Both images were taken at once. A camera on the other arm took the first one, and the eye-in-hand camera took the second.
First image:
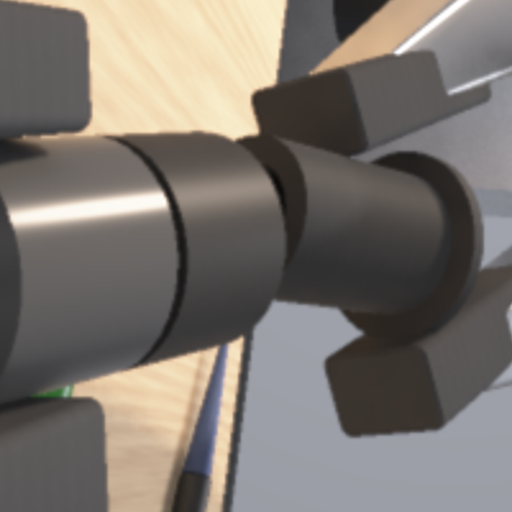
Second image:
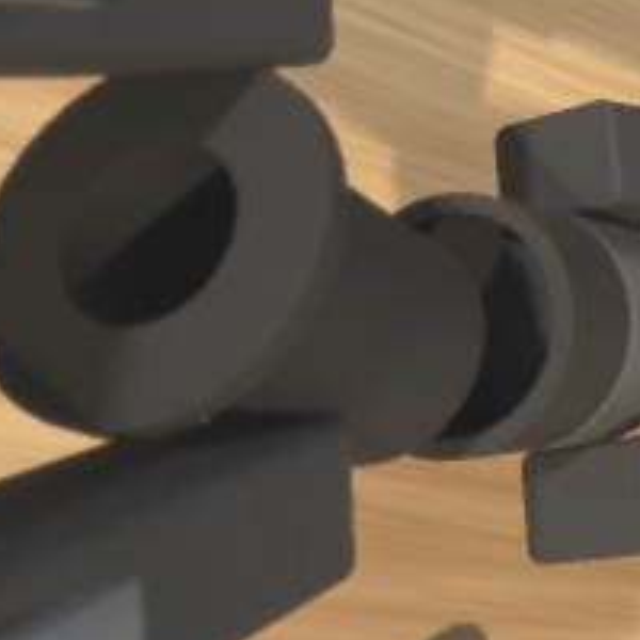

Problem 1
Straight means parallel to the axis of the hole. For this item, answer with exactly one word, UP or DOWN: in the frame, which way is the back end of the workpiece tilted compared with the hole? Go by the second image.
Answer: UP
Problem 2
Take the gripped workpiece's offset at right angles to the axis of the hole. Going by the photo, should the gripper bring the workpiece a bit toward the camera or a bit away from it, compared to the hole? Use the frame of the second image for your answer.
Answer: A bit toward the camera, 1.4 mm.
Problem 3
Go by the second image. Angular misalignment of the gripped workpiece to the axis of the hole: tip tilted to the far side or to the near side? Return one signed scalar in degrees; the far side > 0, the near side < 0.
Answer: 0
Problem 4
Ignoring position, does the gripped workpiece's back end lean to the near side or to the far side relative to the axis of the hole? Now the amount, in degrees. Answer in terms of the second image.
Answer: 0°
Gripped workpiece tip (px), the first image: x=245, y=213
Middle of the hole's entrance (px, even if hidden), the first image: x=201, y=238
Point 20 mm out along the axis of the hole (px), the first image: x=324, y=220
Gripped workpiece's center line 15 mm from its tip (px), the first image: x=335, y=231
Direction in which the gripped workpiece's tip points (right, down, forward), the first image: [-0.56, -0.25, -0.79]
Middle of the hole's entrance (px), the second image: x=449, y=323
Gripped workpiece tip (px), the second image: x=377, y=348
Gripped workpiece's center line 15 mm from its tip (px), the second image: x=271, y=294
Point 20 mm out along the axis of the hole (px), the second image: x=313, y=317
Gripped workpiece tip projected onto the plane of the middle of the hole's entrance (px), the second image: x=431, y=349
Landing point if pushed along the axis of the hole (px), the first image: x=187, y=221
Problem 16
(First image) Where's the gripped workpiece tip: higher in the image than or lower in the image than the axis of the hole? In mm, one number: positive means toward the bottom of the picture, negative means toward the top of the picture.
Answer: -1.9
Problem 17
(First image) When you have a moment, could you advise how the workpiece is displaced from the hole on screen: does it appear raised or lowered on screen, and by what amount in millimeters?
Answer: Raised, 1.9 mm
